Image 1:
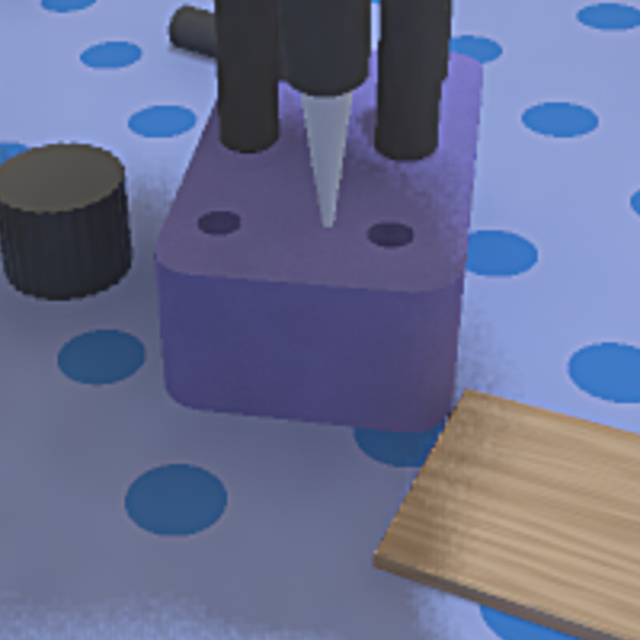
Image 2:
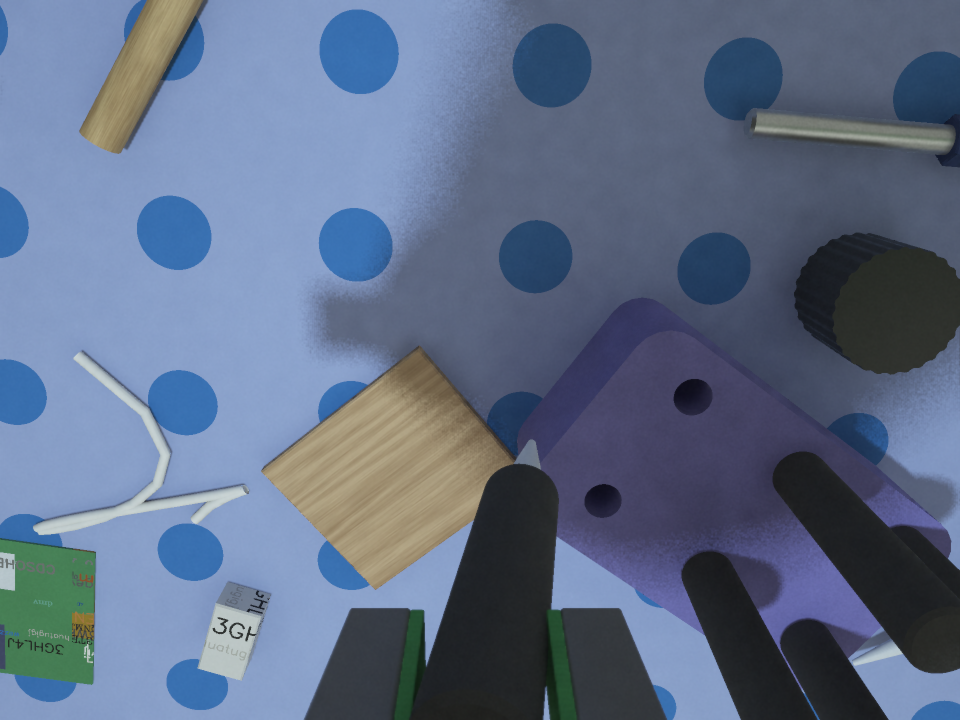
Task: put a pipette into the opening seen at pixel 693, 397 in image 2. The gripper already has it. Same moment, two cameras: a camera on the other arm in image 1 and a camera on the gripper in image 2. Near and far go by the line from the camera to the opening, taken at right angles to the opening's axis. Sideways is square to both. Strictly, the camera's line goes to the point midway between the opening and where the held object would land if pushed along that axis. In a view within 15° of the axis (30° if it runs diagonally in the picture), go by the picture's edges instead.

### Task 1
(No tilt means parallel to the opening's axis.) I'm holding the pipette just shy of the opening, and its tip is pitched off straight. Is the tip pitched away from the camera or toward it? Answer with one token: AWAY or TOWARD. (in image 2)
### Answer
AWAY
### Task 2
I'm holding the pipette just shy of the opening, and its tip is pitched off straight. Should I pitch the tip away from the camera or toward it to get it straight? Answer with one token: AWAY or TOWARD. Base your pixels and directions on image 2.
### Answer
TOWARD
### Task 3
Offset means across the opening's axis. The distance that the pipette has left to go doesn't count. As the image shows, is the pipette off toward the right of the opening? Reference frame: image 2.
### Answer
No
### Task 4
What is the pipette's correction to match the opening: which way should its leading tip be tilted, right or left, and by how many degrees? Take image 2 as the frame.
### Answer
Left, 4 degrees
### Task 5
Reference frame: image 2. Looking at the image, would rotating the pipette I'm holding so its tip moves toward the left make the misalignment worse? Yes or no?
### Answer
No
